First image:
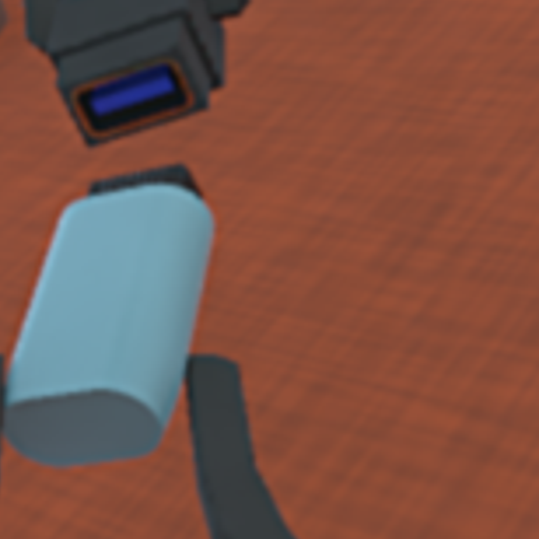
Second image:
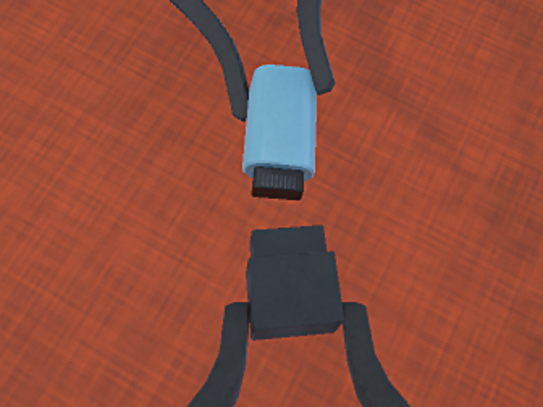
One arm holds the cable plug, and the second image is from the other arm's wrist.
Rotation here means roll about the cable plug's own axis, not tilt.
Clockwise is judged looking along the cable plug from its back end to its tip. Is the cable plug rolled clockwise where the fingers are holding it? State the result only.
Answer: no
